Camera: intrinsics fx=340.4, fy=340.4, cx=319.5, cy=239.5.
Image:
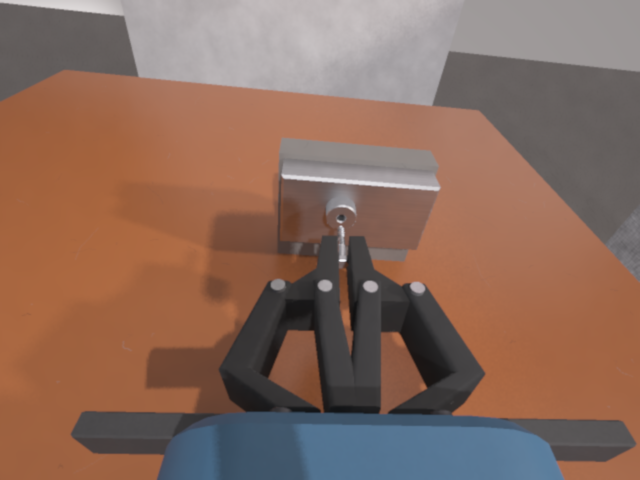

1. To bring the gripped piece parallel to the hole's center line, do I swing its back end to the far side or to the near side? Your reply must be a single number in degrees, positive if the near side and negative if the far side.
+1
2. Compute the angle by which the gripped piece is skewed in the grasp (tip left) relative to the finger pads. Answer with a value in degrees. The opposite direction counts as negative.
0
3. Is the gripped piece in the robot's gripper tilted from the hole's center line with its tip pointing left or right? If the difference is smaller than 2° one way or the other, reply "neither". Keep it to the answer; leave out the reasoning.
neither
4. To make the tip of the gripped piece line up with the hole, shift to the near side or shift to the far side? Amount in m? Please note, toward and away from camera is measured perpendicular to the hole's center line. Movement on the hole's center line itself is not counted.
Far side, 0.0002 m
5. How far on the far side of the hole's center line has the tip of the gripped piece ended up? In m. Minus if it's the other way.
-0.0002
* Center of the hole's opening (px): [341, 218]
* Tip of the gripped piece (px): [340, 228]
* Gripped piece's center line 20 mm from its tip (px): [342, 261]
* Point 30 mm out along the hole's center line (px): [345, 265]
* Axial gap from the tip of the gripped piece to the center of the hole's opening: 0.0075 m
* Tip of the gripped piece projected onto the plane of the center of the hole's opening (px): [339, 218]
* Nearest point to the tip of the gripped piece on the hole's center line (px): [342, 229]
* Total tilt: 1°
